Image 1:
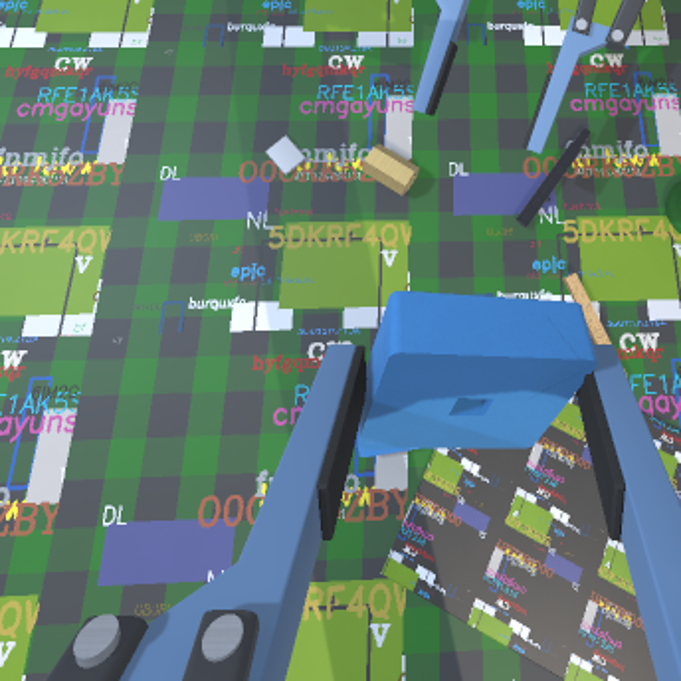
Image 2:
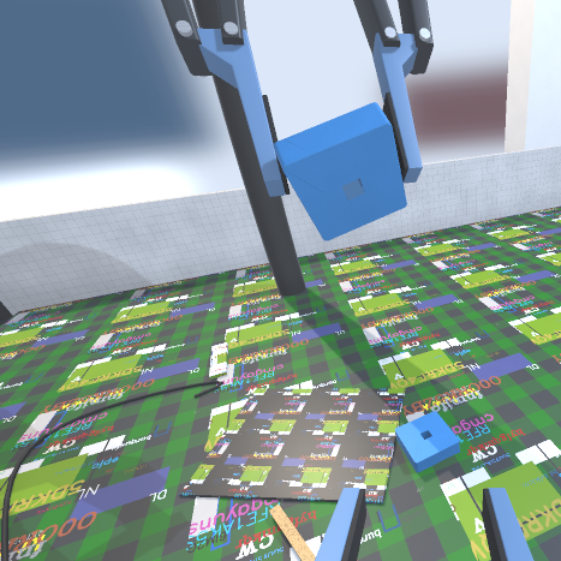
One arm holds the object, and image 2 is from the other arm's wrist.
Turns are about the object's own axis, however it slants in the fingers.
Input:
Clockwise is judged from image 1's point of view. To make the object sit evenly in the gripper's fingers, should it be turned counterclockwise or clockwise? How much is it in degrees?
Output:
16° counterclockwise
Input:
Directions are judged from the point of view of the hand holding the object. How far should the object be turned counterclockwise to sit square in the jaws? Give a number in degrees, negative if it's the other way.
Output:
16
